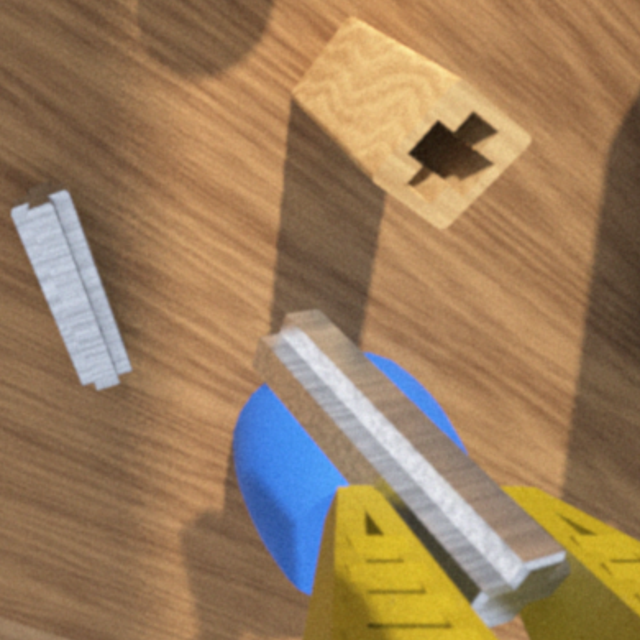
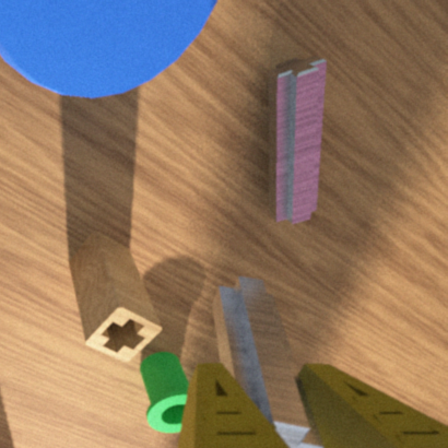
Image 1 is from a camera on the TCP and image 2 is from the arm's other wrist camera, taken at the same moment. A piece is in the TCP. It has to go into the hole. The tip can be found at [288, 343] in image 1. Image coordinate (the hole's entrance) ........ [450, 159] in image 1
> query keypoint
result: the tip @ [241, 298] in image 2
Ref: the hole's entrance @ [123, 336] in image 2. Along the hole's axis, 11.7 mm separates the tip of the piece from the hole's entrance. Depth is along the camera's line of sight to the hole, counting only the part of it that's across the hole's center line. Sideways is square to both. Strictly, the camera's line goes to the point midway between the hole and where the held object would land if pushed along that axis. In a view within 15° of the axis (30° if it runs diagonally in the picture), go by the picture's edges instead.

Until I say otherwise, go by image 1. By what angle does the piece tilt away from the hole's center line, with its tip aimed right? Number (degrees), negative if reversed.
-9
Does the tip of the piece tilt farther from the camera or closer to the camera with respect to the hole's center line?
closer
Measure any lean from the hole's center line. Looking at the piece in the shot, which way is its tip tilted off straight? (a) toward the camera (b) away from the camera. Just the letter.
a
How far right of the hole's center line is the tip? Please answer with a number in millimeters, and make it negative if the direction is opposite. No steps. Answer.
-30.3
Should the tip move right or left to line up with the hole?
right
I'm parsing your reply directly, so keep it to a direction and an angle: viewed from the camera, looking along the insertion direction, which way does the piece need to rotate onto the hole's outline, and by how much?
clockwise 29°
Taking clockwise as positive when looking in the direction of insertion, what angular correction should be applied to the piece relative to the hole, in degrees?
29°
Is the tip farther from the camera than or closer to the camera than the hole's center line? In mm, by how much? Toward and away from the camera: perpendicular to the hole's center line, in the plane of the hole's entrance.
farther, 0.1 mm
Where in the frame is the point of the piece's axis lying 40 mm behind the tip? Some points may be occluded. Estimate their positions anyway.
[493, 566]
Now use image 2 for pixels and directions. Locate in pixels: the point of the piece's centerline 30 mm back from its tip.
[263, 390]
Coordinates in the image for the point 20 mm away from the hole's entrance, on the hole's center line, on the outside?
[140, 392]
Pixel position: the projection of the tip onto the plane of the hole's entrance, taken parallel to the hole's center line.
[222, 269]
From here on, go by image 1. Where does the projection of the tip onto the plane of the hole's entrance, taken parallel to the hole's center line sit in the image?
[267, 301]
